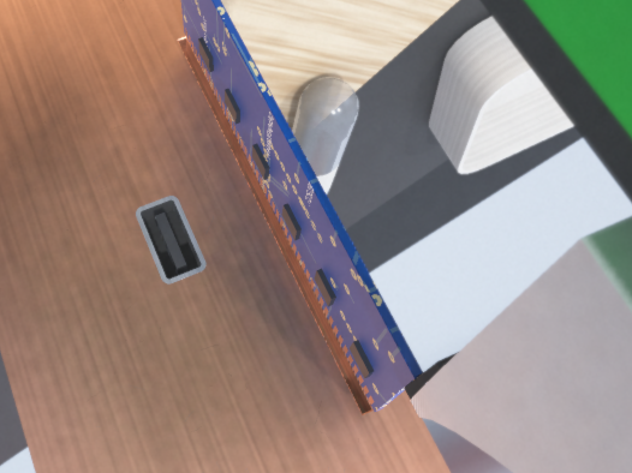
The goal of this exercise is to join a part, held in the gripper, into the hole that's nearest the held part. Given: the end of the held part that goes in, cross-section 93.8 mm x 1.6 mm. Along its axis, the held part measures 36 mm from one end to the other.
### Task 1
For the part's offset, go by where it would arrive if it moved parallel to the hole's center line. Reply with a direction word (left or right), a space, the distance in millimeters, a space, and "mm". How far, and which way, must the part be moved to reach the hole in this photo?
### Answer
left 1.4 mm
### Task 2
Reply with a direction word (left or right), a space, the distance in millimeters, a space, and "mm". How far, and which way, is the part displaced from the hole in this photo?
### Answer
right 1.4 mm
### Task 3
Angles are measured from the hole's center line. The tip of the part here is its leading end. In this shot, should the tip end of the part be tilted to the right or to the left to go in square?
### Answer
It should be tilted to the left.
